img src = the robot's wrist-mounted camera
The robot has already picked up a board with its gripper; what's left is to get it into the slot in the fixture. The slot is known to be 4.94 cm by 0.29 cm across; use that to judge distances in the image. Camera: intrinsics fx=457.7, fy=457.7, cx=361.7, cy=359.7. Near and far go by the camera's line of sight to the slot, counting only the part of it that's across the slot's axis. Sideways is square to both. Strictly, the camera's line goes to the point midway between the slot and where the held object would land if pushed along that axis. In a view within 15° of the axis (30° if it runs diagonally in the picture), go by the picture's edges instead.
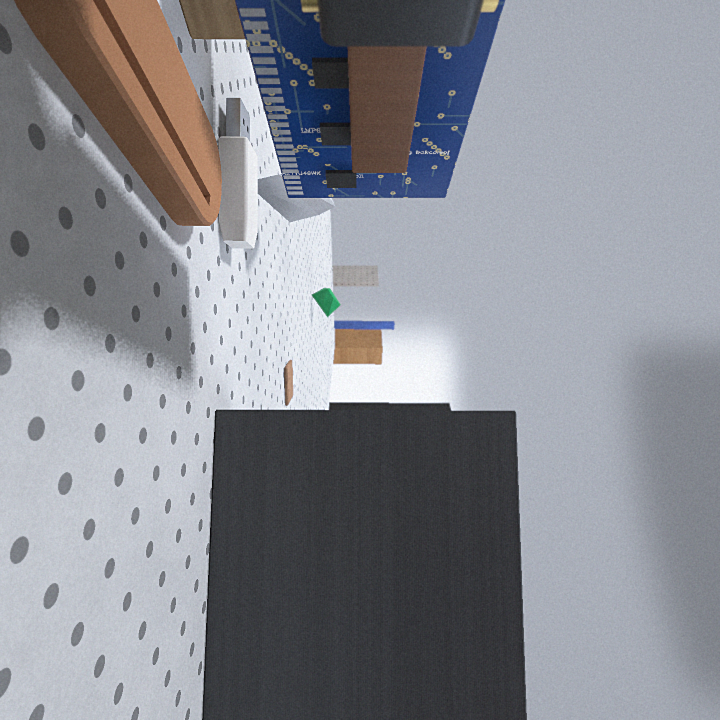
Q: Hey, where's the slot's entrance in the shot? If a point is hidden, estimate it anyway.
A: (167, 123)
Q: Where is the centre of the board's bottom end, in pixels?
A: (268, 120)
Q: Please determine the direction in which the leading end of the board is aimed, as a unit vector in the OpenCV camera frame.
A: [-1.00, 0.00, 0.00]
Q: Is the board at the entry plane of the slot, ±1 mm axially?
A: No
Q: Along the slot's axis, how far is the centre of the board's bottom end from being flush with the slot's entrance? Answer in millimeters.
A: 18.0 mm
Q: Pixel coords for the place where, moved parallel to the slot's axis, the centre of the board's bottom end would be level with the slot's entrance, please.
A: (174, 120)
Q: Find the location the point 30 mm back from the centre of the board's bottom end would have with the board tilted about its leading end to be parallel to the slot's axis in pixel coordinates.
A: (424, 121)
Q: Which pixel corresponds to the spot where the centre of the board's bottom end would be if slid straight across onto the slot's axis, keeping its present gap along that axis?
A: (264, 124)
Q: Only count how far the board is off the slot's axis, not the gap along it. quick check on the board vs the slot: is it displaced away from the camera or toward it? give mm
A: away from the camera, 3.9 mm
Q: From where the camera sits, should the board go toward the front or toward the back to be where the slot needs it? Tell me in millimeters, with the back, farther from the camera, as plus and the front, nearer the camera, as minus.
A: -3.9 mm
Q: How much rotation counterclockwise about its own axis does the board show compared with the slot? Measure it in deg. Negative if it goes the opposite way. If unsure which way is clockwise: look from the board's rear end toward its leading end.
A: 0.0
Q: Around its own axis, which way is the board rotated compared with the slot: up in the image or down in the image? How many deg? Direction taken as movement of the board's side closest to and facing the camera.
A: 0.0 degrees
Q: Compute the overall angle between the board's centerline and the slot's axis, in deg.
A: 0.3 degrees
